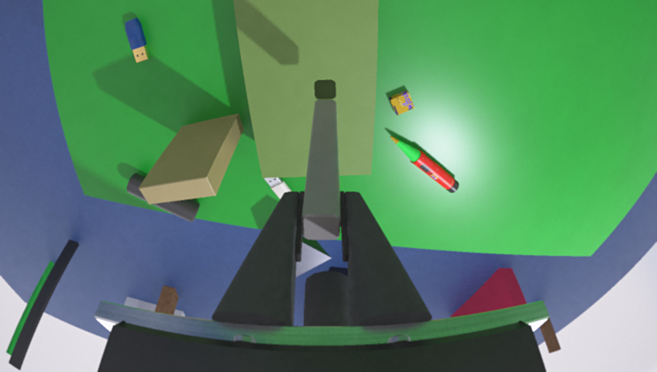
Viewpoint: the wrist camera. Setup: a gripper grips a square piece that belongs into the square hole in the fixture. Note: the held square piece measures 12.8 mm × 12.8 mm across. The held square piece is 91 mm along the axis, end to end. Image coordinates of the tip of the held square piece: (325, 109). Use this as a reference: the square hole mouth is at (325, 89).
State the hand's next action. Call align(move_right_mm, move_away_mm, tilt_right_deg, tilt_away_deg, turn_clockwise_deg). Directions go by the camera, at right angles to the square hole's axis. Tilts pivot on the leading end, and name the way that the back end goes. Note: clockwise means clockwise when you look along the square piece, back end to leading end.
align(0.0, -0.2, 1, -1, -2)
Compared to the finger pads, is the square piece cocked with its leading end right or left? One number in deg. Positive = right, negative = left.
1.5
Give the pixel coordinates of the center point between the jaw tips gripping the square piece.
(321, 195)
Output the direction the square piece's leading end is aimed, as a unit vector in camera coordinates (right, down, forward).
[0.03, -0.63, 0.77]
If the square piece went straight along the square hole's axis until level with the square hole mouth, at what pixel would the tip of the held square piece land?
(325, 90)
